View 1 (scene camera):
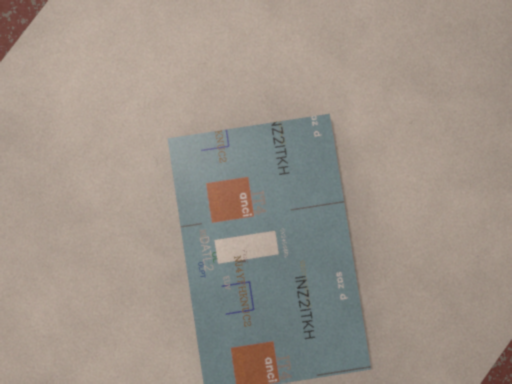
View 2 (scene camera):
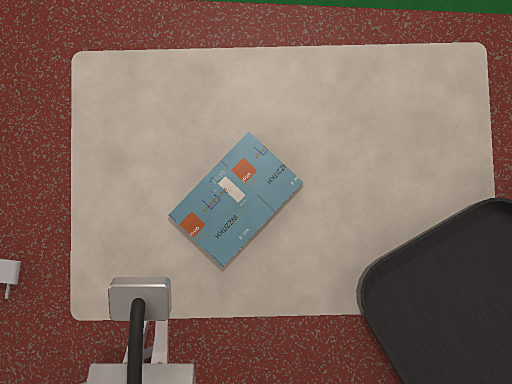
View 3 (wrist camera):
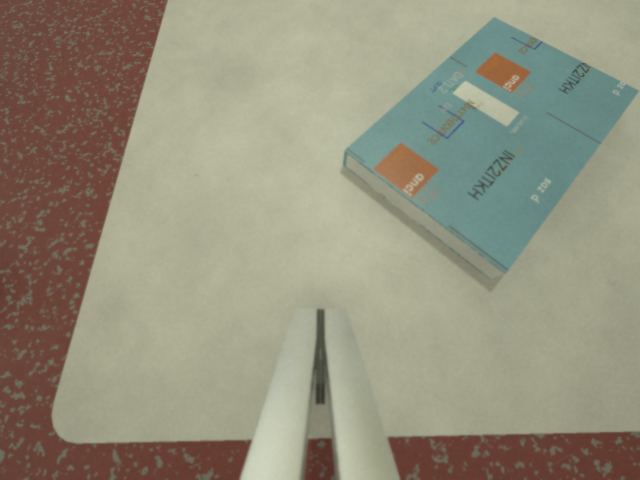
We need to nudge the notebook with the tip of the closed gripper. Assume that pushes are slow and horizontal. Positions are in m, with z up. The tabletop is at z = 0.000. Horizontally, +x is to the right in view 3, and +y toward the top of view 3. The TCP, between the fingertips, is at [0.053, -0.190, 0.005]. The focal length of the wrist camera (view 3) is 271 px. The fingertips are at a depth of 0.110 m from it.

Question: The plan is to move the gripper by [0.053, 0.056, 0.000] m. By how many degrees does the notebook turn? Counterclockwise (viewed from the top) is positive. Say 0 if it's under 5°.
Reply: 0

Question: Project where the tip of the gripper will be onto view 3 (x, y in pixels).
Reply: [431, 195]

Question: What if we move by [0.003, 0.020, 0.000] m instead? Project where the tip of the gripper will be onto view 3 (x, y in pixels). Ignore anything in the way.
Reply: [328, 270]

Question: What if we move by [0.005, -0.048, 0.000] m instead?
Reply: [334, 462]
